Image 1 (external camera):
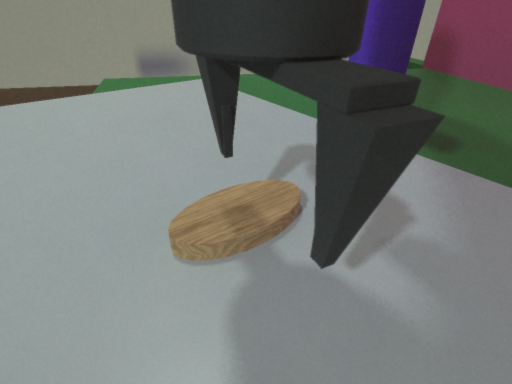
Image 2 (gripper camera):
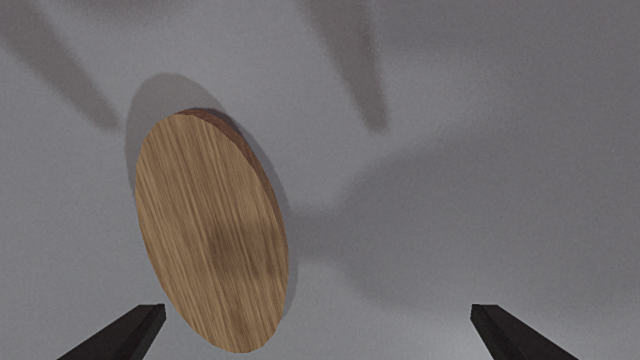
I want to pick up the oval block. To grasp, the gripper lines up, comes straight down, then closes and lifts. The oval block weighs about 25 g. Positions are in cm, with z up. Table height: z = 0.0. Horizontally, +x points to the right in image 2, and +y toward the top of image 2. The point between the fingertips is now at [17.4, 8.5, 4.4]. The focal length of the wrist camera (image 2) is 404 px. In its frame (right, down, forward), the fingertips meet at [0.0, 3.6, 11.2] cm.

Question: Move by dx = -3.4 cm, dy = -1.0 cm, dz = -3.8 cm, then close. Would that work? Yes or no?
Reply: Yes

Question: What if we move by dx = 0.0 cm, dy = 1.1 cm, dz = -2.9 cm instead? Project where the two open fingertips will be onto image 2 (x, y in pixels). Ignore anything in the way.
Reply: [193, 231] and [442, 231]

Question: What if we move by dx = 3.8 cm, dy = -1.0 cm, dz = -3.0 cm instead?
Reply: [308, 283] and [546, 283]
